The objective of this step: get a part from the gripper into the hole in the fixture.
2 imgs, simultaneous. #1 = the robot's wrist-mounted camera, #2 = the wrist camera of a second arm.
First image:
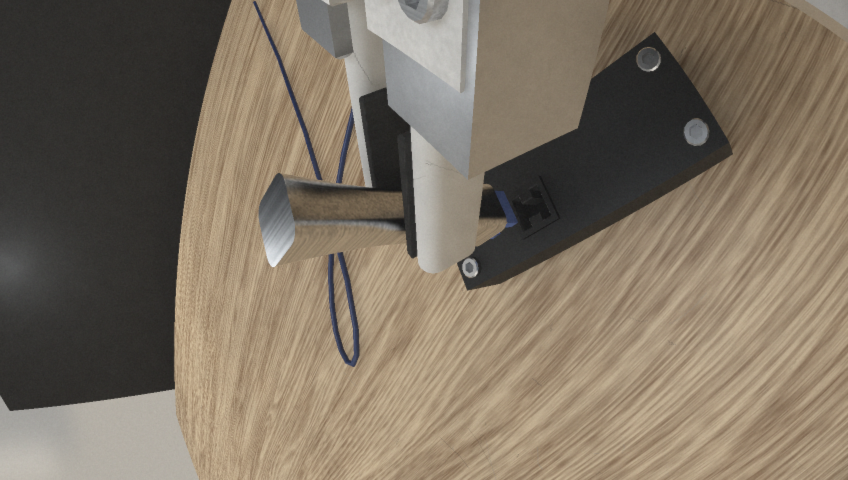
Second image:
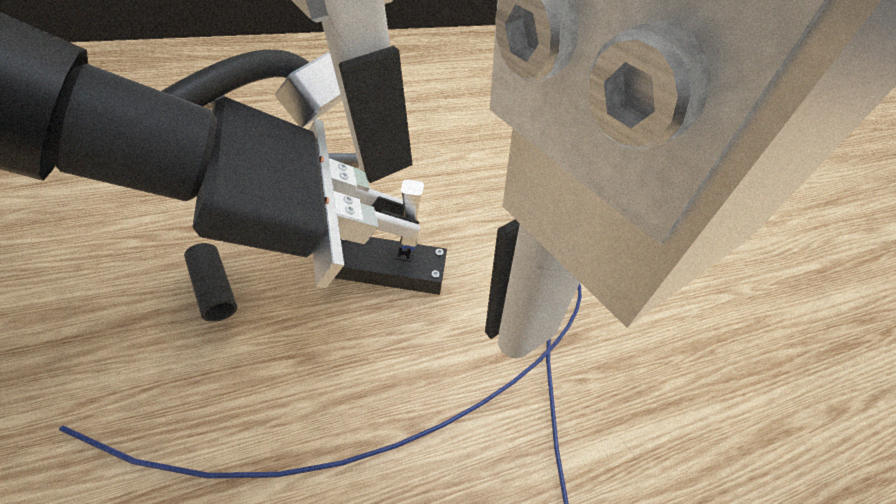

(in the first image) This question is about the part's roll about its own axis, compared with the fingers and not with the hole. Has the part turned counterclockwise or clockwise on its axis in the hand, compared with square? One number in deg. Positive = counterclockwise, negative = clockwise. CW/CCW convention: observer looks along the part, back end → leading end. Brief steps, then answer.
Across its leading end, its midline runs from [492, 200] to [505, 230]
Square in the fingers, that would run from [488, 204] to [509, 226]
So it's rolled about 22° clockwise
Answer: -22

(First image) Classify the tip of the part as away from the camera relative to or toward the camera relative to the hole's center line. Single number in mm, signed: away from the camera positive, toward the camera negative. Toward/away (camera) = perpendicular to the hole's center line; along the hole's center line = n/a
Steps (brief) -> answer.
The first image: leading end at [499, 215], hole at [530, 208]
The second image: leading end at [409, 245], hole at [404, 253]
Let g be the gap along the axis, d the offset away from the first image's camera, and s the offset downward in the first image
s ≈ 2.1 mm
In the first image it looks 7.7 mm out along the axis: 0.51 g + 0.86 d - 0.02 s = 7.7
In the second image it looks 5.6 mm out along the axis: 0.6 g - 0.52 d + 0.61 s = 5.6
Solving: g = 9.9 mm, d = 3.1 mm
Answer: 3.1
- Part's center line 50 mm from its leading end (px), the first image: [316, 219]
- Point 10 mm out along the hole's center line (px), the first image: [509, 207]
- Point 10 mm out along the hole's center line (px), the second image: [404, 244]
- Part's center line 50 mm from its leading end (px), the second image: [411, 196]
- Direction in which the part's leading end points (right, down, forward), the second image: [-0.11, 0.60, 0.79]
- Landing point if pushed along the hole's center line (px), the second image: [409, 253]
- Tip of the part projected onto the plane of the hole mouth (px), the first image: [520, 215]

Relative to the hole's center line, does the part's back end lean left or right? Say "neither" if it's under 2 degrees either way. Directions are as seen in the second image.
neither

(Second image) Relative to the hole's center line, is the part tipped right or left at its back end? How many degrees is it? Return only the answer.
Right, 1 degree
